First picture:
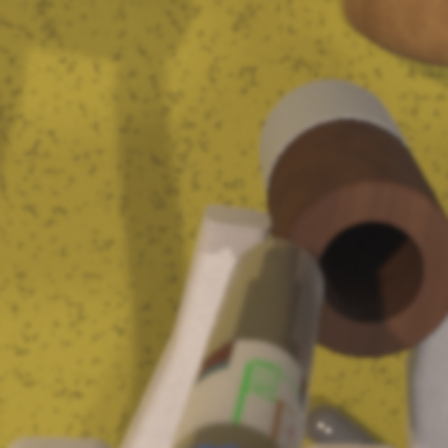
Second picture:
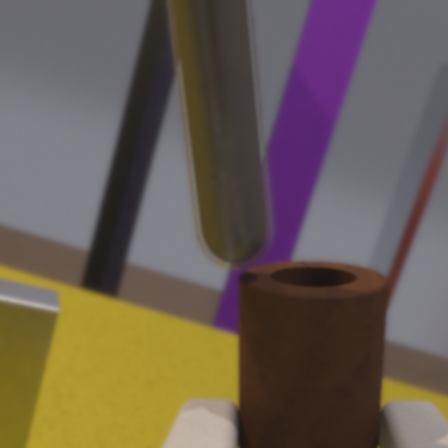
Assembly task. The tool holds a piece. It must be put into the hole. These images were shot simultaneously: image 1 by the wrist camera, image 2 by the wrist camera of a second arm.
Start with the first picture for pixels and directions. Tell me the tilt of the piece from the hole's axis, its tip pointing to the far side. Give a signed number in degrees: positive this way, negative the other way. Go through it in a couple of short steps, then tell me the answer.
If it were straight, the piece would be seen about 17° from end-on
It's seen about 16° from end-on
Its rear end leans 17 - 16 = 1° to the near side, so its tip points to the far side
So: 1

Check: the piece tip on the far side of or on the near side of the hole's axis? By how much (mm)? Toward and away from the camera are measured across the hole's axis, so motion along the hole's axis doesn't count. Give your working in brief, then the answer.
The first picture: tip at (278, 274), hole at (370, 272)
The second picture: tip at (238, 267), hole at (313, 276)
Let g be the gap along the axis, d the offset away from the first picture's camera, and s the offset to the right in the first picture
s ≈ -11.1 mm
In the first picture it looks -3.6 mm out along the axis: 0.3 g + 0.95 d + 0.09 s = -3.6
In the second picture it looks 1.0 mm out along the axis: 0.97 g - 0.21 d + 0.1 s = 1.0
Solving: g = 1.5 mm, d = -3.2 mm
So: 3.2 mm to the near side

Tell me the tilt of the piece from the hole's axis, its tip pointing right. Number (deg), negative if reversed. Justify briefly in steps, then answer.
Tip at (278, 274)
50 mm back along its center line: (244, 417)
If it were straight, that would be at (300, 424)
The difference has a component of 52.5 px left
At about 10.56 px/mm, that's 52.5 / 10.56 = 5.0 mm
Its rear end leans asin(5.0 / 50) = 6° that way, so its tip points right
So: 6
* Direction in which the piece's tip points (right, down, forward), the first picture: [0.16, -0.35, 0.92]
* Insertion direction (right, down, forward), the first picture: [0.05, -0.36, 0.93]
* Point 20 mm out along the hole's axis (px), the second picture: (317, 142)
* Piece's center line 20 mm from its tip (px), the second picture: (223, 130)
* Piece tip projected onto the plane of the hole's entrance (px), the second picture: (238, 277)
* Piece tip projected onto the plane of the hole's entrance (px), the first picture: (277, 270)
